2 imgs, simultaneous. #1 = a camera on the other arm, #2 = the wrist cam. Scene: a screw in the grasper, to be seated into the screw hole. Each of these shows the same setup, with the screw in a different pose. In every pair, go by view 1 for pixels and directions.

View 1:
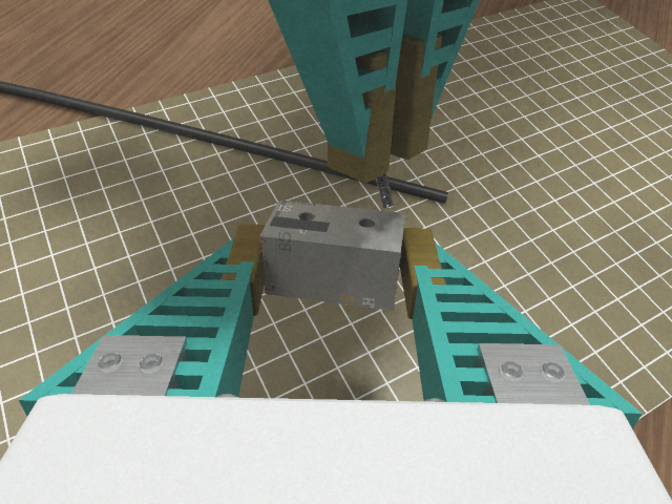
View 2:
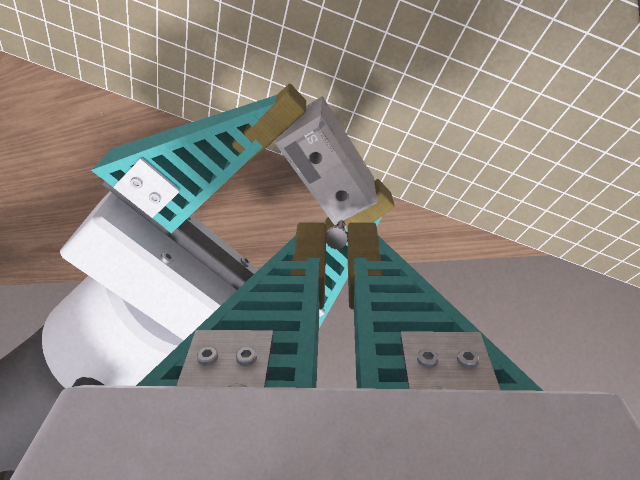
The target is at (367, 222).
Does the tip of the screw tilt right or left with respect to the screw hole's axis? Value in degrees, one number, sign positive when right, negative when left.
17
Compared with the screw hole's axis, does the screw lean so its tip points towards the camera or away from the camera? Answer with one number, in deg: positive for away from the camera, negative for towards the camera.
-5
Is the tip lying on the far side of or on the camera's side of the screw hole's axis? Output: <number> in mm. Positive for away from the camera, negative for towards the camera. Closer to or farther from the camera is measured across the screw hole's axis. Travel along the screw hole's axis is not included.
-3.9
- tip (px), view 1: (388, 206)

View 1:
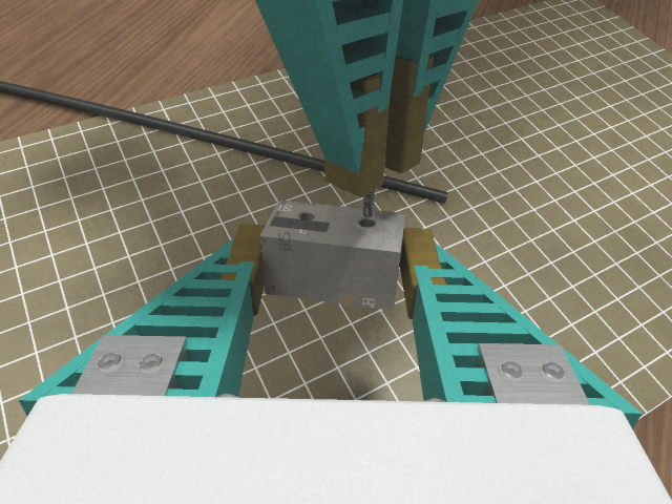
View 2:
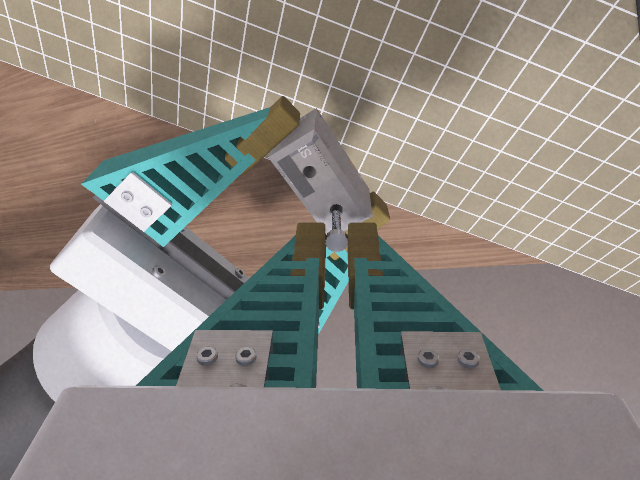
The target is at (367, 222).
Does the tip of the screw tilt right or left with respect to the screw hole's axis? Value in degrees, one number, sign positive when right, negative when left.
0
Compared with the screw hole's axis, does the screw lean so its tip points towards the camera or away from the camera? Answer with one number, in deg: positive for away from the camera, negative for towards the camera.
0
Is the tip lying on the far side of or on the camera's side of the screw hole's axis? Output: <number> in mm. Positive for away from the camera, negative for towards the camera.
0.0
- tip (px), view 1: (367, 215)

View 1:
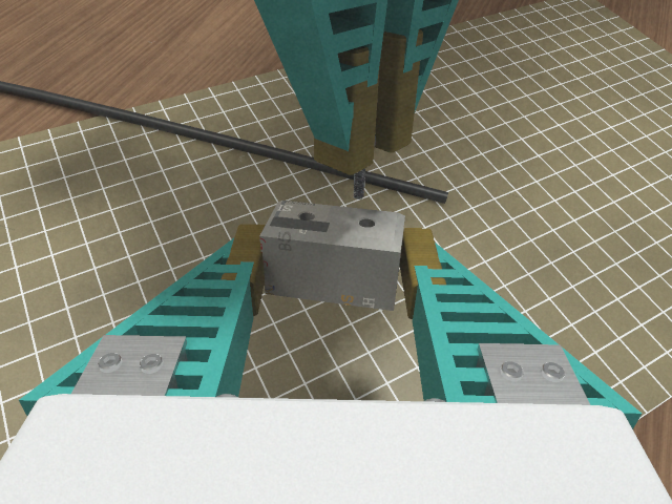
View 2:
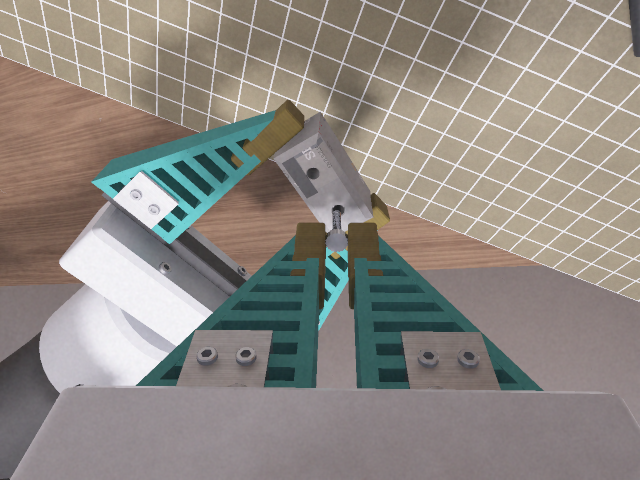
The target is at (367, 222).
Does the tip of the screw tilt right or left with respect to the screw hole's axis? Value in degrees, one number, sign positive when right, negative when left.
0
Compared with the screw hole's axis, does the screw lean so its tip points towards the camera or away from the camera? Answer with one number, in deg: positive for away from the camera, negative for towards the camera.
0
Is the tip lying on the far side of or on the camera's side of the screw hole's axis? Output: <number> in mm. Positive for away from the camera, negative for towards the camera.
1.3
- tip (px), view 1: (358, 196)

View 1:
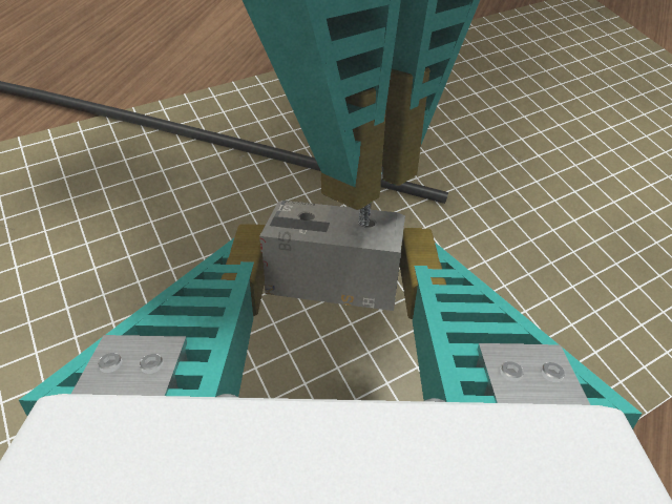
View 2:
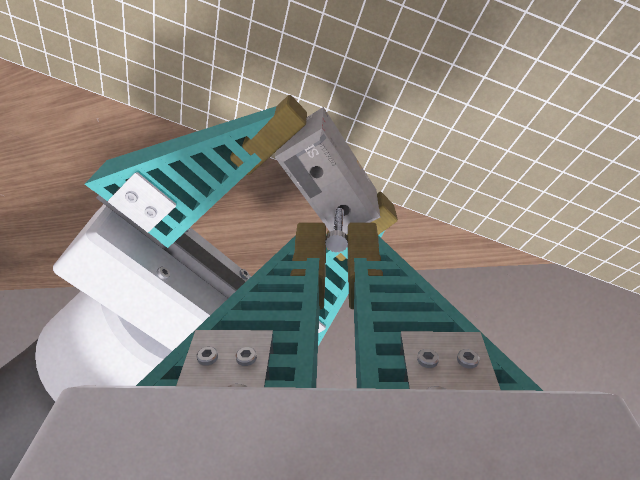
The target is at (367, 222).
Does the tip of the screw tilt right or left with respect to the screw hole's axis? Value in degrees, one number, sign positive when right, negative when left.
-2
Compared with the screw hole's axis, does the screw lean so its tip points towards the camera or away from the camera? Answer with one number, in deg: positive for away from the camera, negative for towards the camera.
6
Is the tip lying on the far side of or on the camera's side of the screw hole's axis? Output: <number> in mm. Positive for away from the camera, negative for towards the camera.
-1.0
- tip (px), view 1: (363, 223)
